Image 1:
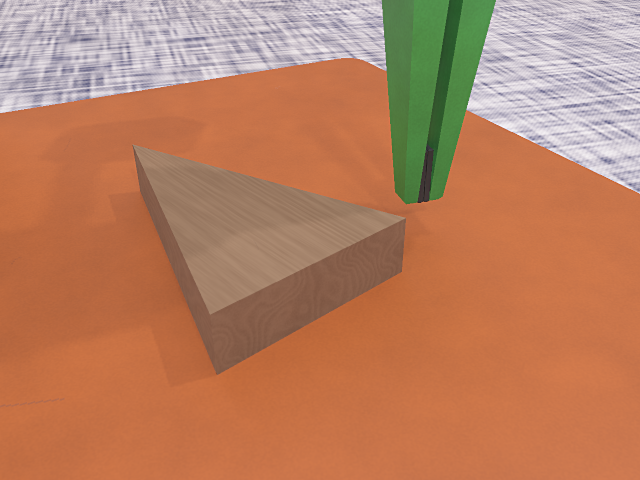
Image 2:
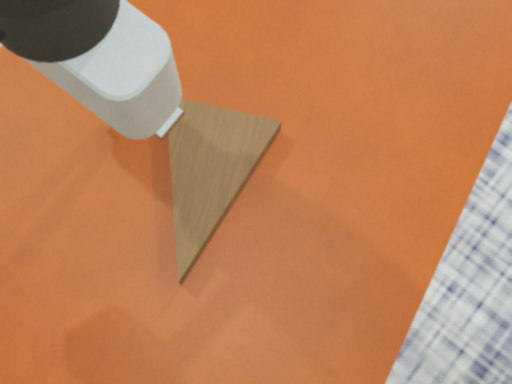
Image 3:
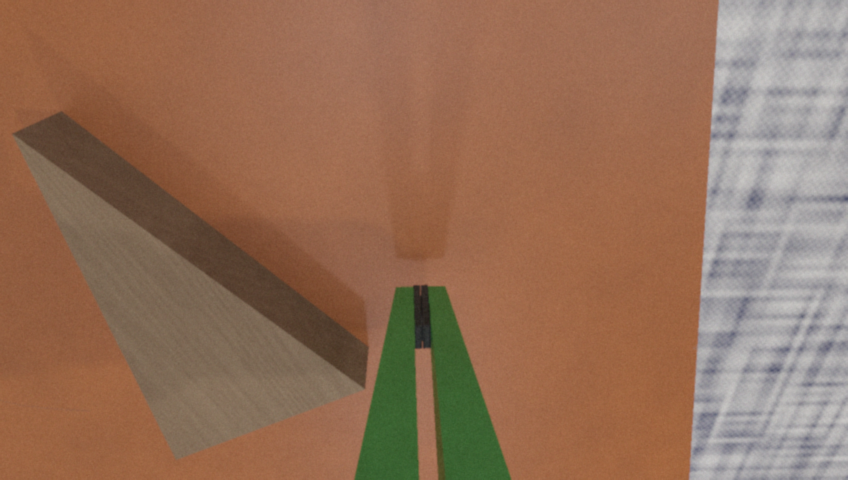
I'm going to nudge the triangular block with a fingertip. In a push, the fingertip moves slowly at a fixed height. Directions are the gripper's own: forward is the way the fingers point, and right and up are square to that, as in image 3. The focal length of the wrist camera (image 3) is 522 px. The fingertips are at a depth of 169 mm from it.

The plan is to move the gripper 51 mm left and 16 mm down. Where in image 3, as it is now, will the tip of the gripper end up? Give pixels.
[270, 338]

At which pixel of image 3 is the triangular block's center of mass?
[210, 327]

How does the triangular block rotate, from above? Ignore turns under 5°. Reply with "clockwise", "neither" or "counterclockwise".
clockwise
